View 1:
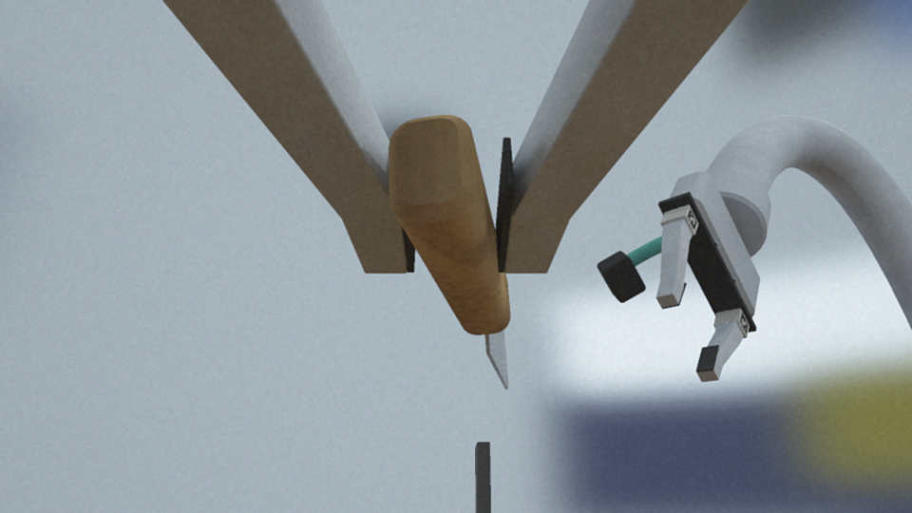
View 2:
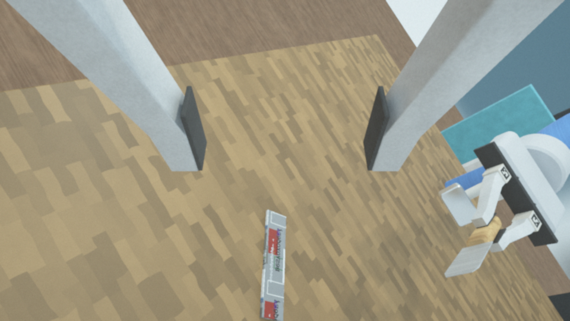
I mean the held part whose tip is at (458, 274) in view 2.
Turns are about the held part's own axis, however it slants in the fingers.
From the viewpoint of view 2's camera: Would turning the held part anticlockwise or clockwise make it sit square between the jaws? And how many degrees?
Anticlockwise, 3°

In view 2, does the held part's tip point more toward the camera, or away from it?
Toward

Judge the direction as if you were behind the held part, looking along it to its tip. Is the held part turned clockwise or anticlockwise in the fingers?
Anticlockwise

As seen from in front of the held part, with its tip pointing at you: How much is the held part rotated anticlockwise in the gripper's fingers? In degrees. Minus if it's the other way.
-3
